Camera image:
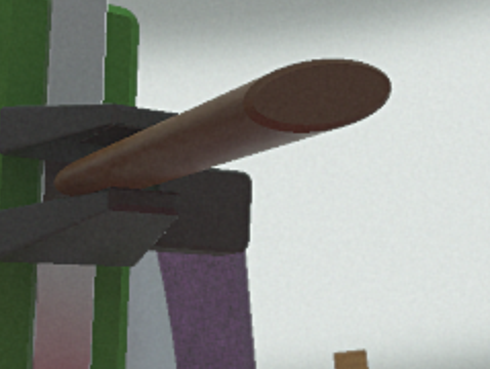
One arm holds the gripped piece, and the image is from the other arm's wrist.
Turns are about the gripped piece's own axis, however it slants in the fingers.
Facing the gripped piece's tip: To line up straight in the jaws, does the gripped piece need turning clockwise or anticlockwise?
Clockwise

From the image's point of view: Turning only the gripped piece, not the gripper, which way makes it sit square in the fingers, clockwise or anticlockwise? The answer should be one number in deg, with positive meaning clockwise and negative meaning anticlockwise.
+16

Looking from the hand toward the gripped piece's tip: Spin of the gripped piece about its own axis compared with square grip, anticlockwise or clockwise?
Clockwise
